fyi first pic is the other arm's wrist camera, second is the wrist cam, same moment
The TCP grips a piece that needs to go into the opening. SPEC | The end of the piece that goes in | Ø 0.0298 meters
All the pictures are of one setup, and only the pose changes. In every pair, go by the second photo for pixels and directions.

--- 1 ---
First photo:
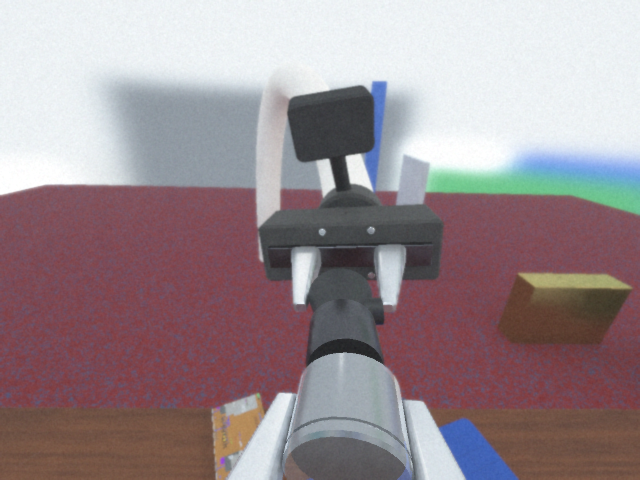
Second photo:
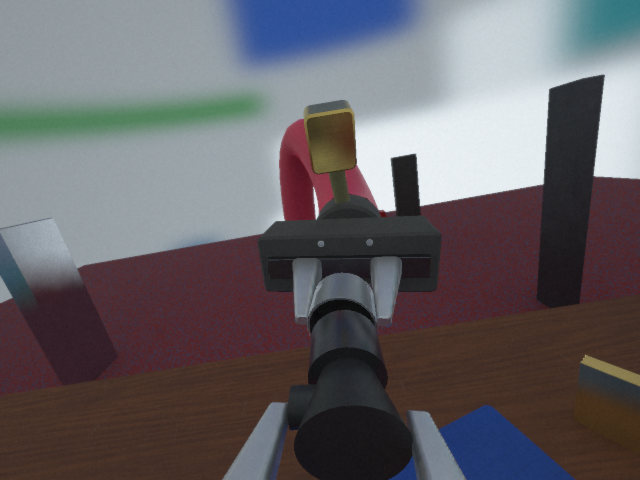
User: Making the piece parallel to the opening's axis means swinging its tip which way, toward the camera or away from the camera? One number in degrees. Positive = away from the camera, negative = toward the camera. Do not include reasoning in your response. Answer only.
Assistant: -0.5
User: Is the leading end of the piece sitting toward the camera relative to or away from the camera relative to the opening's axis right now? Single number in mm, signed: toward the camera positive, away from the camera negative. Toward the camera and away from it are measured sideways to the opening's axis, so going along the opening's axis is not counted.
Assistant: 1.5
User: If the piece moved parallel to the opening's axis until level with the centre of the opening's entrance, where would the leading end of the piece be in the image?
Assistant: (344, 325)
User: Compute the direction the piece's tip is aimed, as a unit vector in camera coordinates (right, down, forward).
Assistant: [0.03, -0.34, 0.94]

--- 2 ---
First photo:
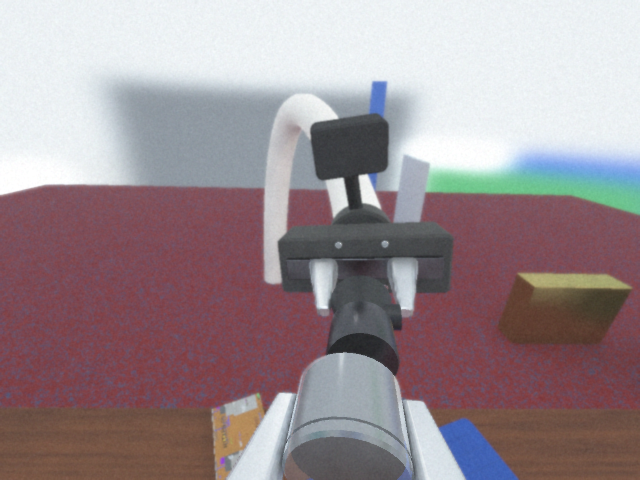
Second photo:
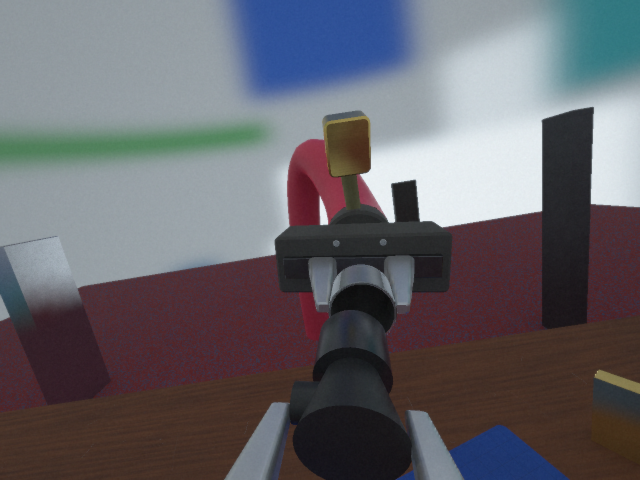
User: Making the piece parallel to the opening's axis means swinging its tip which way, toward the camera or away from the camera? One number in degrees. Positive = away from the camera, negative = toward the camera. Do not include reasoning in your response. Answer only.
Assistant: 5.3
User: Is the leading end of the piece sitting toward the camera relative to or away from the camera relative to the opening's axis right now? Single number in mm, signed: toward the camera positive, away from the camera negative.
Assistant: -3.1
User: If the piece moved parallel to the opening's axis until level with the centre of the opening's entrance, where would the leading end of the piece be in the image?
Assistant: (353, 318)
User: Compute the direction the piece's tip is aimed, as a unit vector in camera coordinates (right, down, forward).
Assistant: [0.12, -0.34, 0.93]

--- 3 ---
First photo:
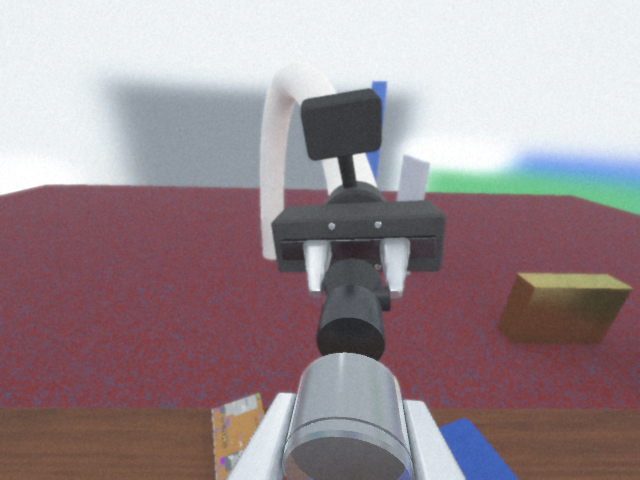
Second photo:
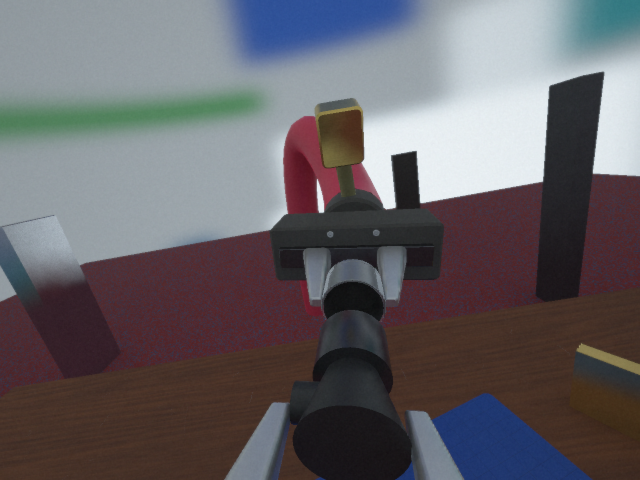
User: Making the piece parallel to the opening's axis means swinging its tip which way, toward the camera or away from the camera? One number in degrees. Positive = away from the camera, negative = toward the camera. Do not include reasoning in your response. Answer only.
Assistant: -0.5
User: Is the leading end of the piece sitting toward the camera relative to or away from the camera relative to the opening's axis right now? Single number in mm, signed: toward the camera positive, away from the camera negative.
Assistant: -0.1
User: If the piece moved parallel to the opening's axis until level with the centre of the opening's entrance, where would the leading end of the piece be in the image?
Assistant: (353, 308)
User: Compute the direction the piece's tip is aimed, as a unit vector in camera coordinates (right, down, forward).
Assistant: [0.12, -0.34, 0.93]

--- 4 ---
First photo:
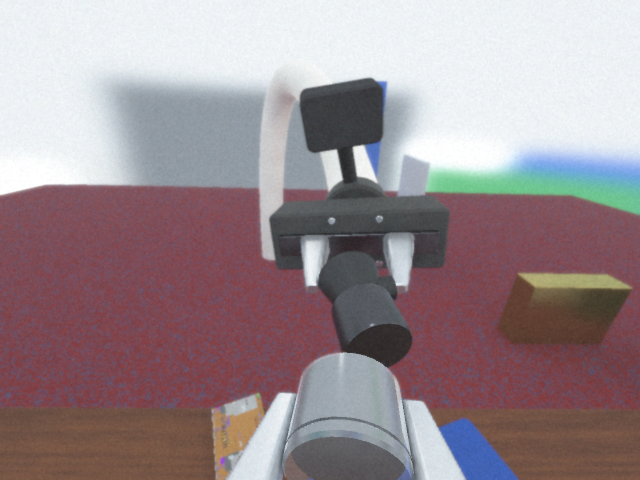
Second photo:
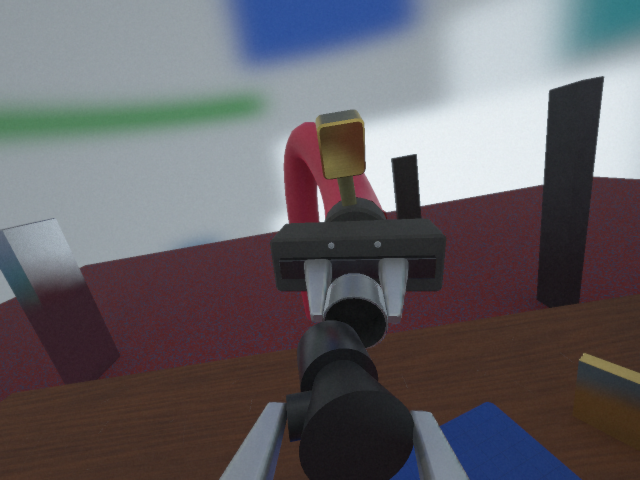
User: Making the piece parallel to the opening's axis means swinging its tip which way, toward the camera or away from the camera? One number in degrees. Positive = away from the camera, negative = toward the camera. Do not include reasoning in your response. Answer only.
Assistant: -10.8
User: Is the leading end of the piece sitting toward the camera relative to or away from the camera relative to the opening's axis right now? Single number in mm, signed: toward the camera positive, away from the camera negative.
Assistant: -0.4
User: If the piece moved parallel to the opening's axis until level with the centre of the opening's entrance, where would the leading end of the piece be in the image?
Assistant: (332, 323)
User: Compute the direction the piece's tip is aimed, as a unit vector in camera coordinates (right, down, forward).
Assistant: [-0.15, -0.17, 0.97]

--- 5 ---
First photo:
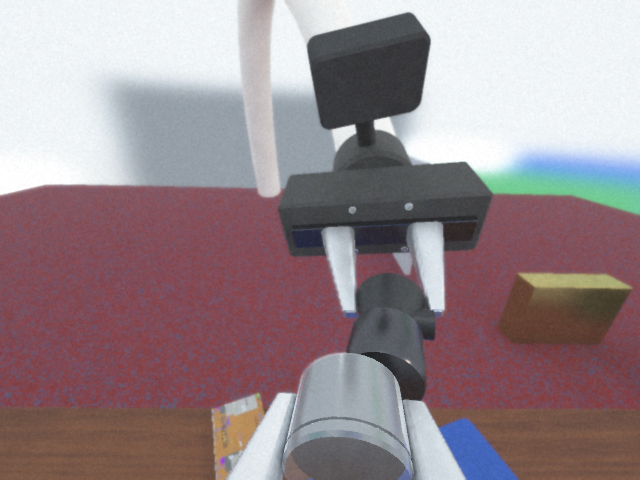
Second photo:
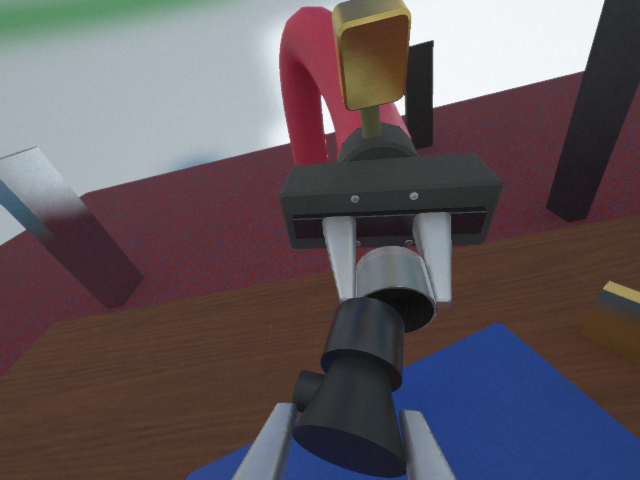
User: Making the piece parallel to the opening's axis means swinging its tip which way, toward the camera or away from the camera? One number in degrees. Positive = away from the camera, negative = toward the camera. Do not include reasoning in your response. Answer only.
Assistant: -2.1
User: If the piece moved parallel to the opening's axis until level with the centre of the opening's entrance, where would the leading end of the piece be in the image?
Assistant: (368, 312)
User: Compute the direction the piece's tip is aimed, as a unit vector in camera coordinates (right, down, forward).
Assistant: [0.27, -0.59, 0.76]
